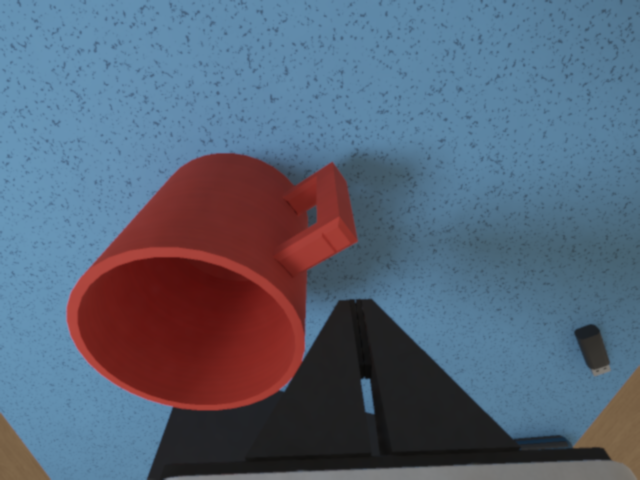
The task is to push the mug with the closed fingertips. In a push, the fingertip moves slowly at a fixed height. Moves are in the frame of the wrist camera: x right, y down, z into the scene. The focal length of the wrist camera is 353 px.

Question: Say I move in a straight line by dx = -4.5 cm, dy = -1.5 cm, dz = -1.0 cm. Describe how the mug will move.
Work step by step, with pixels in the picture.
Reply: The push goes from [354, 305] to [228, 267].
In the picture, it goes mostly left.
The center of mass is at [230, 255]. Projected to the push's height, it's at [208, 317].
The push's line passes above the center of mass.
Pushing left, above the center of mass, turns it counterclockwise.
Answer: It slides, and turns counterclockwise by about 30° (seen from above).

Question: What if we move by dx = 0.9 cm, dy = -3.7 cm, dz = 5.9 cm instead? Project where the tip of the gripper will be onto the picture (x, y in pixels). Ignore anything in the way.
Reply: [361, 217]

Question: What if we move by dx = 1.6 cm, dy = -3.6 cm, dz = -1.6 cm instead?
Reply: [406, 204]

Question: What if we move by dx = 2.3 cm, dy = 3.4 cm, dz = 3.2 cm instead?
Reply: [397, 366]

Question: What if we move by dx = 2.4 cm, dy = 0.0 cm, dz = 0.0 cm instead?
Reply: [419, 305]

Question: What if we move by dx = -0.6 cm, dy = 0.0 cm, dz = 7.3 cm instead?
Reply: [332, 281]

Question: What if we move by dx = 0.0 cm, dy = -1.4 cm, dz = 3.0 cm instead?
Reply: [349, 262]
